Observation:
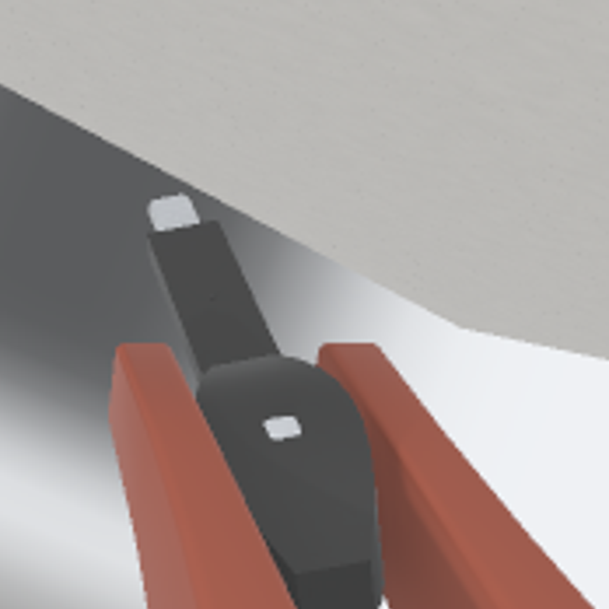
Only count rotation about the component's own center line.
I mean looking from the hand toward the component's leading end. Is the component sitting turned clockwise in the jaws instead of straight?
No
